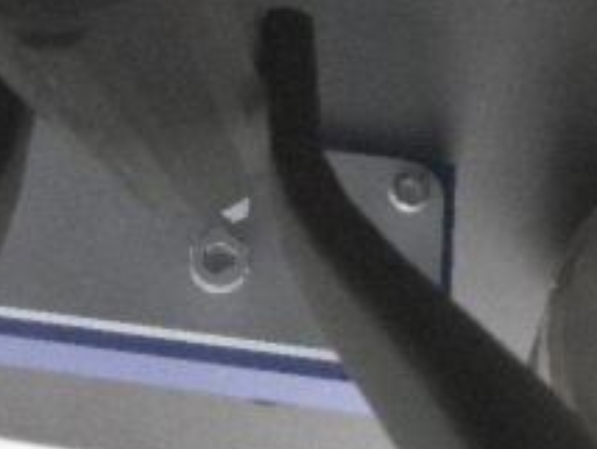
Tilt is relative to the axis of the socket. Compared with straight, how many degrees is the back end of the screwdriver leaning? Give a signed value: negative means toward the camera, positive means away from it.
-5°
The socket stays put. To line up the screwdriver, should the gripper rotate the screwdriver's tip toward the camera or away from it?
Rotate the tip 5° toward the camera.
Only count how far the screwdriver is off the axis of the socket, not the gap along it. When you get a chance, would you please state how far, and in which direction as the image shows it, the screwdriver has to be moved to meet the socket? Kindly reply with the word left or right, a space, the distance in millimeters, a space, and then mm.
left 3 mm
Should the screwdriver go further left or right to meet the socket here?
left
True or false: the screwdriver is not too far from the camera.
False
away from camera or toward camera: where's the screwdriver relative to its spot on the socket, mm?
away from camera, 2 mm
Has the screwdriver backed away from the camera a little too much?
Yes
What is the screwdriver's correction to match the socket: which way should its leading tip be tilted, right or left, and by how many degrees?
Left, 7 degrees
